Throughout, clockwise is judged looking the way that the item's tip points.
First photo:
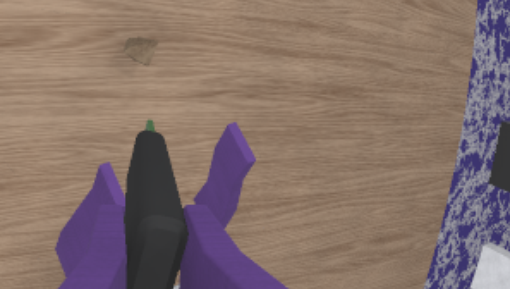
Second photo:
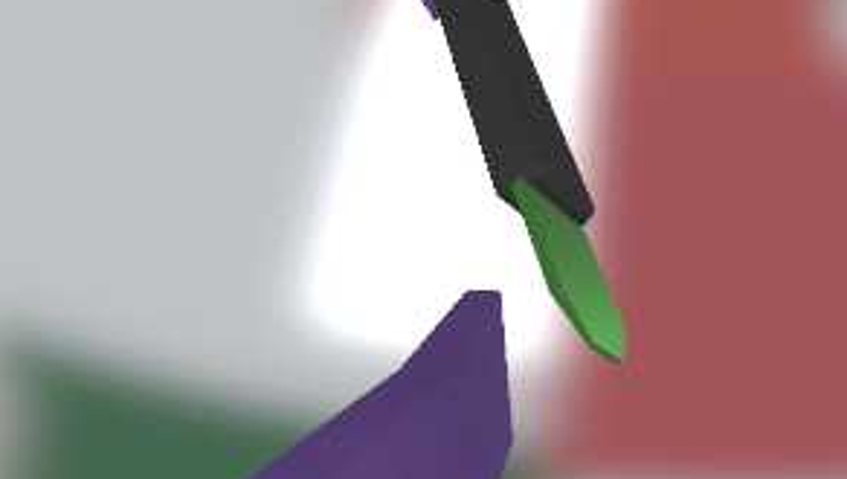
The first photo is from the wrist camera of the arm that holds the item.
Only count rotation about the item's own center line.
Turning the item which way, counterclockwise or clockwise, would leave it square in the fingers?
counterclockwise
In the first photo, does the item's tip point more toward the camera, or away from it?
away
